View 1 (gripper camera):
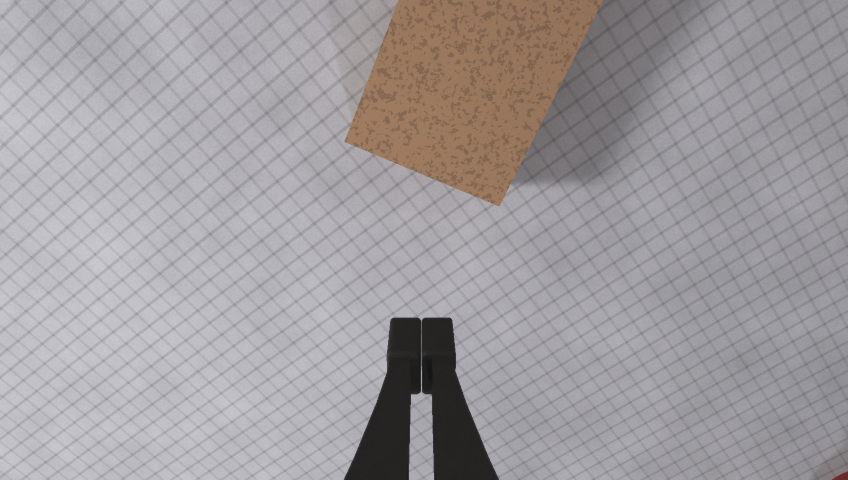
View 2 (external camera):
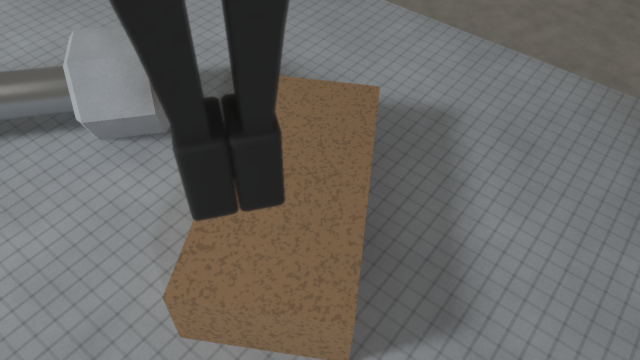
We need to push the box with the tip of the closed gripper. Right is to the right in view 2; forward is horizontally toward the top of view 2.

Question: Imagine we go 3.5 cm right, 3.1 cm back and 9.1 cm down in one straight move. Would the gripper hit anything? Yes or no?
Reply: No
